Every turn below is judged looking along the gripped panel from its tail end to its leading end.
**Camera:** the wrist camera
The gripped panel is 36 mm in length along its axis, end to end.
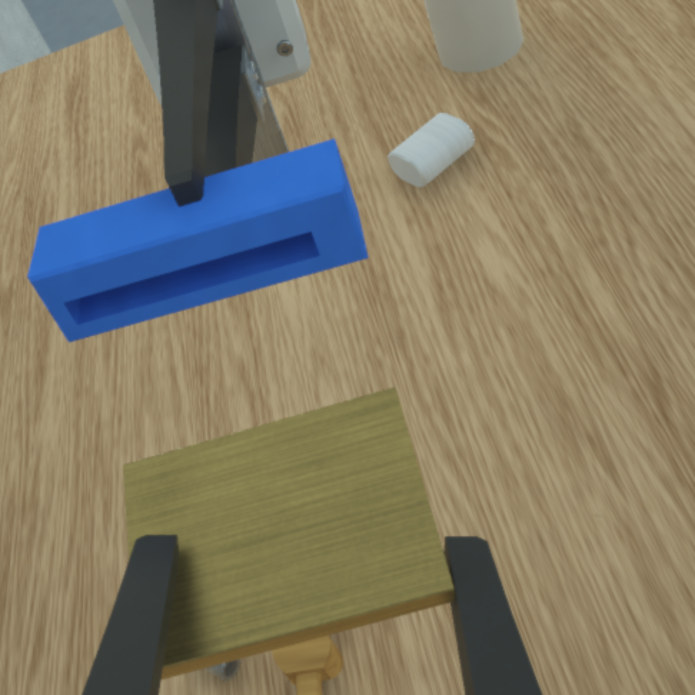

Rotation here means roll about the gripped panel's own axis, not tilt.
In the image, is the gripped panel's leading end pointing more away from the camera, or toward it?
away
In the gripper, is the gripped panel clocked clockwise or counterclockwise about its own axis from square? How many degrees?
13 deg counterclockwise
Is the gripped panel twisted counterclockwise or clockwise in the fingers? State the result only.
counterclockwise
